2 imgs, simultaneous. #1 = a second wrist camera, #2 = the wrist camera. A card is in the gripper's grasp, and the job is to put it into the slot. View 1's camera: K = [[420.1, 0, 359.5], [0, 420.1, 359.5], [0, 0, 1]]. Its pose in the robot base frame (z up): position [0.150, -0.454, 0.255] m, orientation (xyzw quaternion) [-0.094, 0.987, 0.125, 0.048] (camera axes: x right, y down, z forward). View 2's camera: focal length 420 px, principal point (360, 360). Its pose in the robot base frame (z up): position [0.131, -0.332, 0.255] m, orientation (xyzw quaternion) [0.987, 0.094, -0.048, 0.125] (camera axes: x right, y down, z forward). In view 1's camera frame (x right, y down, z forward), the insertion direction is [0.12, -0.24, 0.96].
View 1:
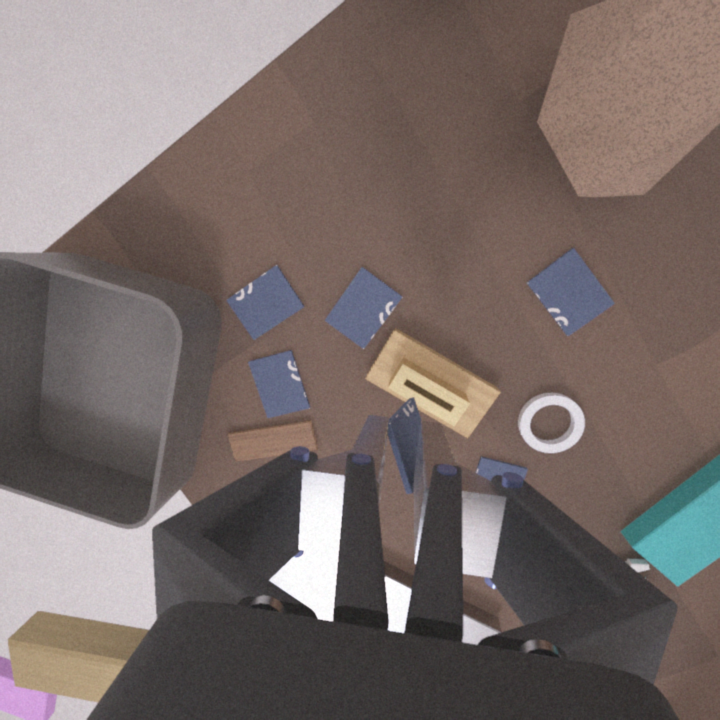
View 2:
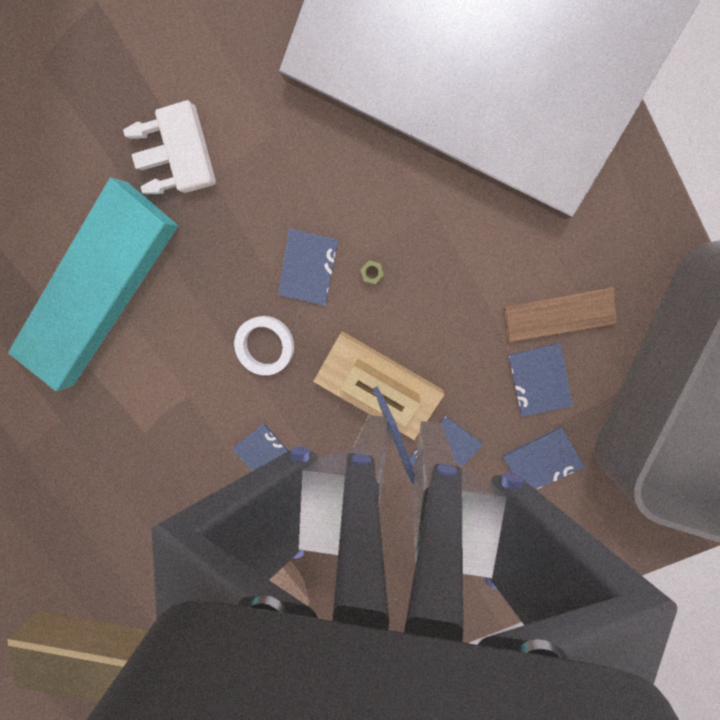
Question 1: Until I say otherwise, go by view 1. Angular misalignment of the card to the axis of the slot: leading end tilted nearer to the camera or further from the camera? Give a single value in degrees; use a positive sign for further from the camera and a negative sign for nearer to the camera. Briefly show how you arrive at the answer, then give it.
Leading end at (420, 426)
30 mm back along its center line: (399, 456)
If it were straight, that would be at (423, 463)
The difference has a component of 6.5 px nearer to the camera
At about 2.87 px/mm, that's 6.5 / 2.87 = 2.3 mm
Its back end leans asin(2.3 / 30) = 4° that way, so its leading end points further from the camera
Answer: 4
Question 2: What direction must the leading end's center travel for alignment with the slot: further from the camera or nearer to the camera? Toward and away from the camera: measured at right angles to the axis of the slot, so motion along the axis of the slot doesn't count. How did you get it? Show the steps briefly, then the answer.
View 1: leading end at (420, 426), slot at (428, 395)
View 2: leading end at (385, 413), slot at (379, 396)
Let g be the gap along the axis, d the offset away from view 1's camera, and s the offset to the right in view 1
s ≈ -4.4 mm
In view 1 it looks 11.5 mm out along the axis: 0.32 g + 0.95 d + 0.03 s = 11.5
In view 2 it looks 6.1 mm out along the axis: 0.33 g - 0.9 d + 0.3 s = 6.1
Solving: g = 29.1 mm, d = 2.4 mm
Answer: nearer
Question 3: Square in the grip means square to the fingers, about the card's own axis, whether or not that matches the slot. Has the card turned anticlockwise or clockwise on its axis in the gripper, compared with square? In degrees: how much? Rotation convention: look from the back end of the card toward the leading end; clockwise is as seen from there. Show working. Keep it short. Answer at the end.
Across its leading end, its midline runs from (411, 397) to (430, 455)
Square in the fingers, that would run from (424, 397) to (417, 455)
So it's rolled about 24° anticlockwise
Answer: 24° anticlockwise
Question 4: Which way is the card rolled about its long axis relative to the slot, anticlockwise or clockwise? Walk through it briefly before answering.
Across its leading end, its midline runs from (411, 397) to (430, 455)
Matched to the slot, that would run from (395, 408) to (447, 444)
So it's rolled about 41° clockwise
Answer: clockwise
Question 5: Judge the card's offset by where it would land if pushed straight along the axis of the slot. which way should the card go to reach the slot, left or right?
right
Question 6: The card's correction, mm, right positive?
4.4 mm
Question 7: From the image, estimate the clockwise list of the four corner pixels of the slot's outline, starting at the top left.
(406, 379), (454, 406), (450, 412), (403, 384)
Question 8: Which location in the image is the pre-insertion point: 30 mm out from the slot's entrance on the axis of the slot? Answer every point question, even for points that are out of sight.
(432, 420)
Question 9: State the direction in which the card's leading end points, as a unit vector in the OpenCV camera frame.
[0.36, -0.18, 0.92]
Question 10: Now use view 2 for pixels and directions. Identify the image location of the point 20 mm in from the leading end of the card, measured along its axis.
(395, 436)
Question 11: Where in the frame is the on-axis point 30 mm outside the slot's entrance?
(374, 421)
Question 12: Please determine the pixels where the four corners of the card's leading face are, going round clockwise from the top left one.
(372, 387), (377, 385), (397, 438), (392, 440)
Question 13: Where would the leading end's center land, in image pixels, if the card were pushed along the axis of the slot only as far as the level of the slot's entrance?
(388, 390)
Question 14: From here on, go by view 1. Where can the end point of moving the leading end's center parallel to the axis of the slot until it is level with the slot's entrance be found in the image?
(419, 401)
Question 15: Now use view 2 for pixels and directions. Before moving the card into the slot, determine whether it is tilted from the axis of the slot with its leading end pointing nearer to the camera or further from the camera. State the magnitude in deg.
0°
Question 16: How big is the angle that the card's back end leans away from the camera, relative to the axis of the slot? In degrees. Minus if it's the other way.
0
